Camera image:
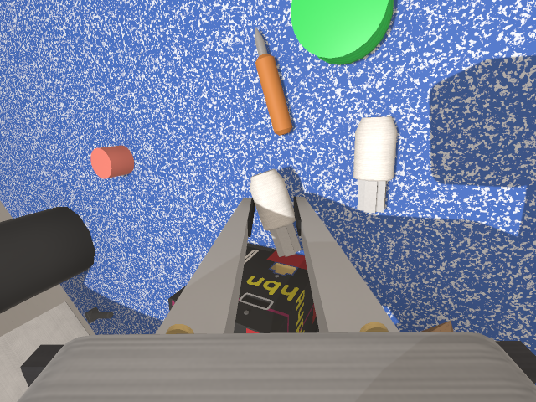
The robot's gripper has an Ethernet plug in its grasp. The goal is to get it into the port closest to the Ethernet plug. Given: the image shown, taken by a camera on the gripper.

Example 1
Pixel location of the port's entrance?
(283, 268)

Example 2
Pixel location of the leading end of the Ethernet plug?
(289, 251)

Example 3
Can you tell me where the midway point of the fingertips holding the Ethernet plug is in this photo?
(273, 203)

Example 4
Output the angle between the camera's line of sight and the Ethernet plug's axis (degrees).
70°

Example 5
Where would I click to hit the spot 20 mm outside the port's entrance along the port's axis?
(284, 233)

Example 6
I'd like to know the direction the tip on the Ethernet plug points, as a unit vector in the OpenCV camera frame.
[0.32, 0.93, 0.16]

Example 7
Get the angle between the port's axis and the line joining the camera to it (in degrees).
59°

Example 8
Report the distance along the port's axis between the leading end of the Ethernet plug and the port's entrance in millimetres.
11 mm

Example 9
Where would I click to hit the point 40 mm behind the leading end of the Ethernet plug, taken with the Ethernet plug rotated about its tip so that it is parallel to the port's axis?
(292, 173)

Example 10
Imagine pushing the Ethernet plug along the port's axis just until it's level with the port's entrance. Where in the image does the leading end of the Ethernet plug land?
(289, 271)

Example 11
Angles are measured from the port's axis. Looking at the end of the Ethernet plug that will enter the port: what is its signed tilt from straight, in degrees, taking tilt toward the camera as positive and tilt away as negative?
6°

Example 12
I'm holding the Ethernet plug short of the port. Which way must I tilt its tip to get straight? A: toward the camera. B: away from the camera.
B

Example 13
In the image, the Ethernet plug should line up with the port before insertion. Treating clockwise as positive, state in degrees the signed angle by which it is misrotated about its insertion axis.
-25°

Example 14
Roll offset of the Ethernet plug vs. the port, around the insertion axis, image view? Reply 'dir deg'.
ccw 25

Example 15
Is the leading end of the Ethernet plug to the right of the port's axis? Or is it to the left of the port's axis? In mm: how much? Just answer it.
Right, 3 mm

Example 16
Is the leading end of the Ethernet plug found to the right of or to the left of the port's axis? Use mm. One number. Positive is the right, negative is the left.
3
